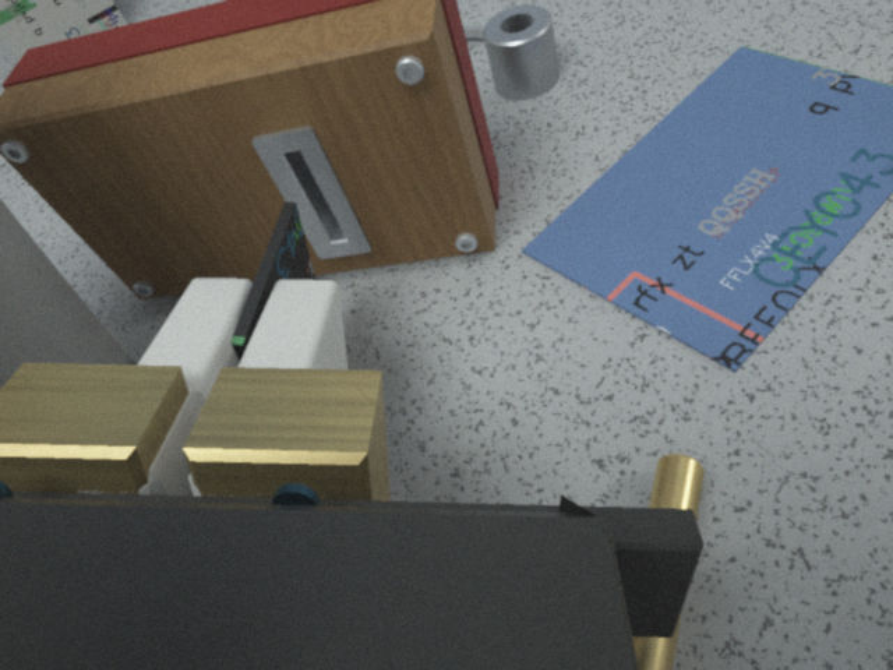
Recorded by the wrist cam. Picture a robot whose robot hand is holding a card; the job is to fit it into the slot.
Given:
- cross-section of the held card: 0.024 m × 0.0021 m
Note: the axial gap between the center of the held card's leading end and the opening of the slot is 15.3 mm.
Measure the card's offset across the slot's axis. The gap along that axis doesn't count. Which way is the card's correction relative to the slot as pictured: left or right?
Right

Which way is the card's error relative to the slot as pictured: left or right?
Left

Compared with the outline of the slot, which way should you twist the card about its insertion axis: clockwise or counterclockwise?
Twist it counterclockwise.
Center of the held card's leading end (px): (302, 245)
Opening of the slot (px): (316, 200)

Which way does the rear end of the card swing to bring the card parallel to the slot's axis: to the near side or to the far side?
Near side

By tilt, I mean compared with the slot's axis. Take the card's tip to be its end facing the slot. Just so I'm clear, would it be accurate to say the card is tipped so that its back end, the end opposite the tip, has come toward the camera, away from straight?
No

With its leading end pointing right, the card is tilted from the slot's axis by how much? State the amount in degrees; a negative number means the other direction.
4.6

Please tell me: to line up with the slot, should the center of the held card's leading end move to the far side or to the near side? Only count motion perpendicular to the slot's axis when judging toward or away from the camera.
Far side

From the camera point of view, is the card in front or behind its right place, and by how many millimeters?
In front, 2.3 mm
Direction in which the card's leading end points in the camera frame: [0.14, -0.81, 0.57]
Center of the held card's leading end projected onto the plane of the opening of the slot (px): (315, 192)
